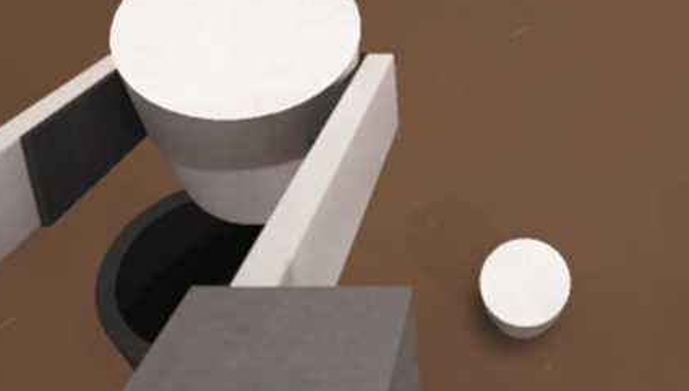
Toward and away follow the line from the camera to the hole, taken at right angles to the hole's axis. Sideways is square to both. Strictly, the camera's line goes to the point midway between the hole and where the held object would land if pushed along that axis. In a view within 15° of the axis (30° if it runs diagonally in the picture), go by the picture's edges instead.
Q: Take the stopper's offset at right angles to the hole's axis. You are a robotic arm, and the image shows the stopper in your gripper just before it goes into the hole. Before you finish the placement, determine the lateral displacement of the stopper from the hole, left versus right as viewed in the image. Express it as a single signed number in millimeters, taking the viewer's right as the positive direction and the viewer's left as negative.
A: +13.2 mm
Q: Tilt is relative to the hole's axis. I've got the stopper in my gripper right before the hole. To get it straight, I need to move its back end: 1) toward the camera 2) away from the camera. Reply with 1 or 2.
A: 2
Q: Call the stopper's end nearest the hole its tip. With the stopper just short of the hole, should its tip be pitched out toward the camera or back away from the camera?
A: Out toward the camera
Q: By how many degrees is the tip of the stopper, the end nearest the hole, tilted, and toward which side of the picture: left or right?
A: 4° to the left
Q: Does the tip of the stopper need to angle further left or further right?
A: Further right
